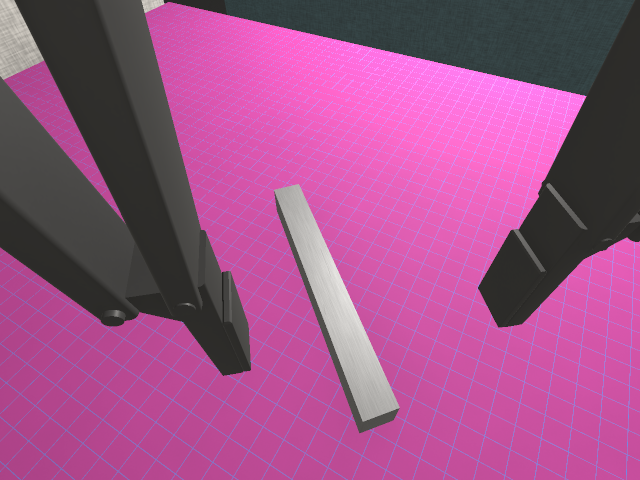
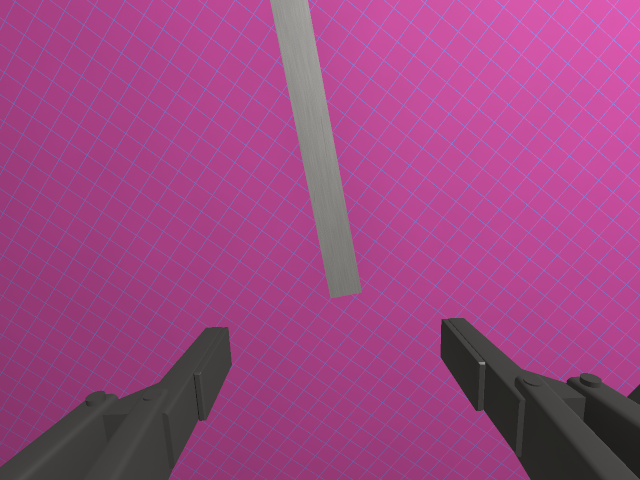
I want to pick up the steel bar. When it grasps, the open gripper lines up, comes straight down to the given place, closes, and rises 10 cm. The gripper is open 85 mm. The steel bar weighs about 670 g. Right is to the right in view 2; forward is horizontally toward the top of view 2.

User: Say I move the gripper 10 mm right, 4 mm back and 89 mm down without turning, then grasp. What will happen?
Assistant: It swings in the fingers, since they grip too far from its center of mass.

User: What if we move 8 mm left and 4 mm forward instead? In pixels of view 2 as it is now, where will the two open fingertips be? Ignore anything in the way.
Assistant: [211, 337] and [421, 329]

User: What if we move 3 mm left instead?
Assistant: [223, 345] and [433, 338]

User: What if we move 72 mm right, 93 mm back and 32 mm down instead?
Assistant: [384, 475] and [541, 469]

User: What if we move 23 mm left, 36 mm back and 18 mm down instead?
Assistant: [195, 398] and [374, 392]

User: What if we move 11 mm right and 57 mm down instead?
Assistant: [275, 297] and [425, 291]

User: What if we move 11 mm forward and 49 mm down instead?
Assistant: [252, 283] and [410, 276]

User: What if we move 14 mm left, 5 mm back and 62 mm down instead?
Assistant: [234, 302] and [379, 297]

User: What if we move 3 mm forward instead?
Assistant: [230, 338] and [441, 330]
